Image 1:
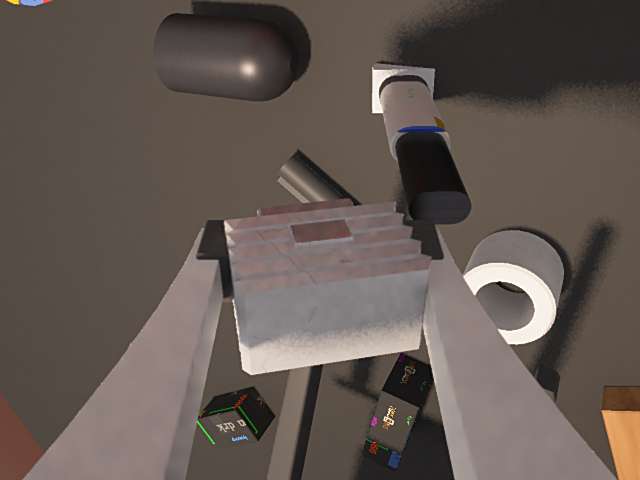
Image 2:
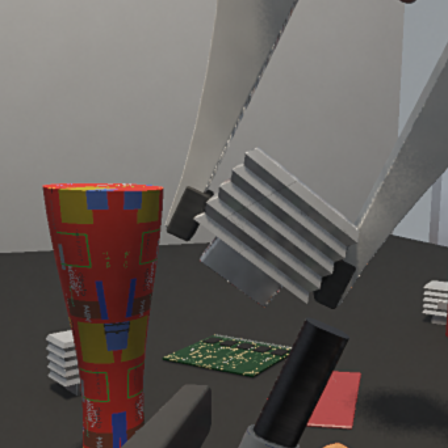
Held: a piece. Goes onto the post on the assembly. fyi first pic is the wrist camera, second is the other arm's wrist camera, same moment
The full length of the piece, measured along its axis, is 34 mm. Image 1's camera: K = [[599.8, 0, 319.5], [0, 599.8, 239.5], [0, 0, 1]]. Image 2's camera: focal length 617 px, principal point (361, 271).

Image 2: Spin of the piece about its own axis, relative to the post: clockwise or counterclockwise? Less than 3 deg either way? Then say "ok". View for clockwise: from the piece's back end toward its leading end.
ok

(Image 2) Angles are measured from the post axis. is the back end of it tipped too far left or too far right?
right

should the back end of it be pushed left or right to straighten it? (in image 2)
left

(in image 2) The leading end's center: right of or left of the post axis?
left

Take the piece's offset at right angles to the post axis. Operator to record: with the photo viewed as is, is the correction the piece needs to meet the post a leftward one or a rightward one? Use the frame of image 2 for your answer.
Rightward

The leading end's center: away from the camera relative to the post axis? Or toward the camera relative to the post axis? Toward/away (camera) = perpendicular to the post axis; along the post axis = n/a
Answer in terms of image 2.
toward

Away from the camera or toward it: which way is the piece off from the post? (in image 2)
toward
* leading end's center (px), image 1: (305, 232)
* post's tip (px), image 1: (440, 208)
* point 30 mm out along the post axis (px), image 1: (462, 279)
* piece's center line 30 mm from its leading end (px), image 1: (333, 310)
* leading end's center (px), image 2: (234, 278)
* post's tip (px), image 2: (327, 327)
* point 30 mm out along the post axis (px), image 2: (370, 241)
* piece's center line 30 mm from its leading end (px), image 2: (298, 198)
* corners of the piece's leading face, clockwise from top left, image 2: (205, 249), (266, 294), (265, 309), (198, 260)
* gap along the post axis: 4 mm
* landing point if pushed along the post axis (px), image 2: (229, 289)
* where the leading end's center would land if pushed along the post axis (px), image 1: (305, 224)
